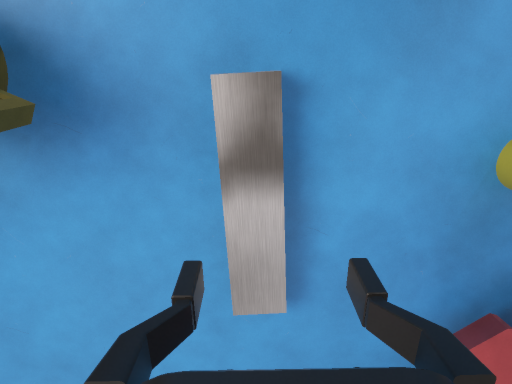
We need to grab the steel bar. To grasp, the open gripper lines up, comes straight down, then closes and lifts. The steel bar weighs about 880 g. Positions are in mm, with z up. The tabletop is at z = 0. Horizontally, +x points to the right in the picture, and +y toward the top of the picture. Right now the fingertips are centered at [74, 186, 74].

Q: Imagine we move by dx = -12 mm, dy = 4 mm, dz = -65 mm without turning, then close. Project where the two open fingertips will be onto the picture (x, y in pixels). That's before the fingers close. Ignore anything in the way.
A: [198, 211] and [303, 210]

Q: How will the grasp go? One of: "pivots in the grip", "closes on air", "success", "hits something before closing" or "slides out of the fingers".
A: success

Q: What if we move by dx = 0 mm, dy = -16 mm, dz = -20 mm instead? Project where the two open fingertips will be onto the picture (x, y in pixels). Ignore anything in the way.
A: [210, 277] and [334, 275]

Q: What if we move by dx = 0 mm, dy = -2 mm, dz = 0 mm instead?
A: [203, 278] and [346, 276]

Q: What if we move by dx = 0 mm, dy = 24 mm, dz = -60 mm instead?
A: [214, 187] and [325, 185]

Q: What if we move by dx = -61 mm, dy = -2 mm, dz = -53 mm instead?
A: [118, 229] and [228, 227]
